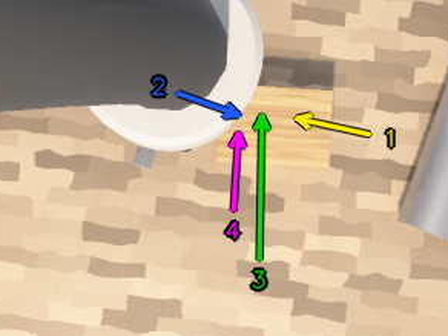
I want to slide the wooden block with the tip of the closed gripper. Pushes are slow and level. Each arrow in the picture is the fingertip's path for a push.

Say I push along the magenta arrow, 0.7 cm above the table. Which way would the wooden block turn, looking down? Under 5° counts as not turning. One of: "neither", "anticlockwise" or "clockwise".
clockwise
